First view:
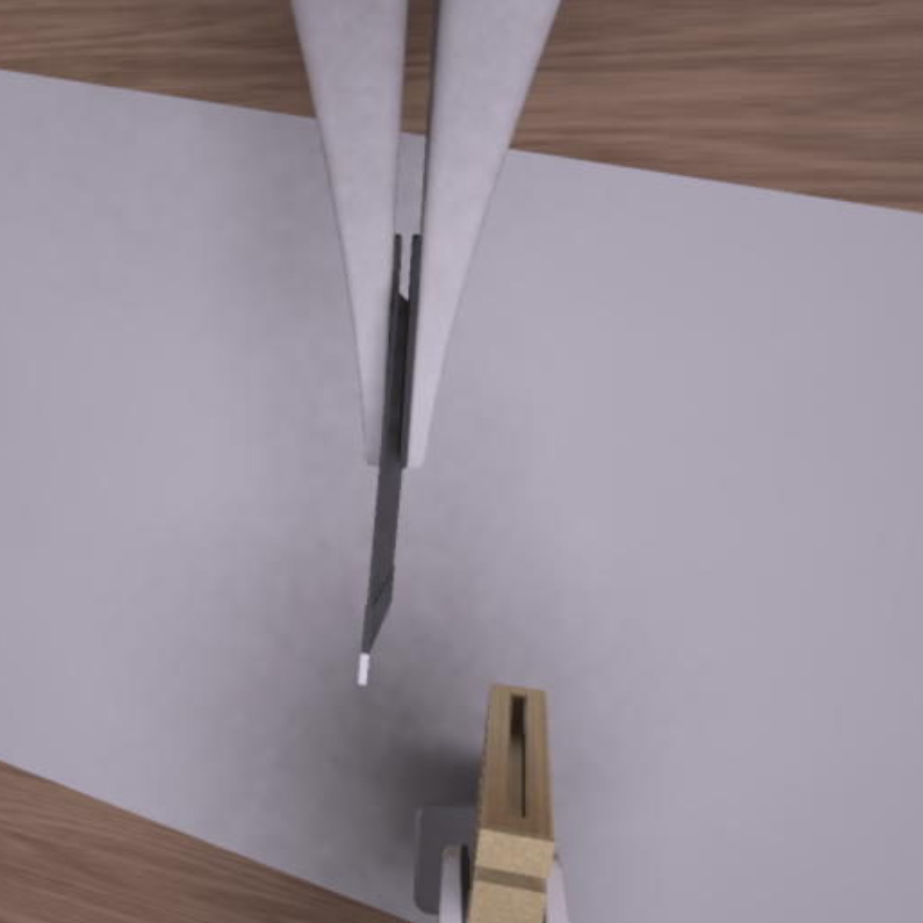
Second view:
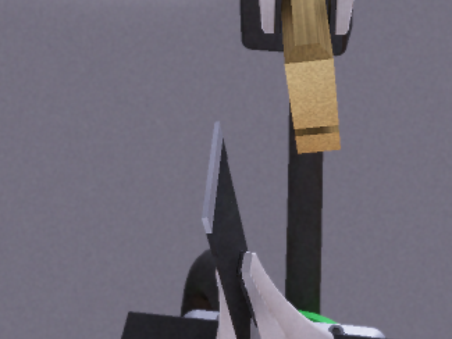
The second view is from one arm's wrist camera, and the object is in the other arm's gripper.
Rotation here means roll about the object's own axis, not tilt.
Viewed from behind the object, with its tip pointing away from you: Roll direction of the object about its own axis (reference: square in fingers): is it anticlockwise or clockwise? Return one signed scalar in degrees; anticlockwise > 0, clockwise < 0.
-8
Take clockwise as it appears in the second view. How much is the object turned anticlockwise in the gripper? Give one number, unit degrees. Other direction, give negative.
8
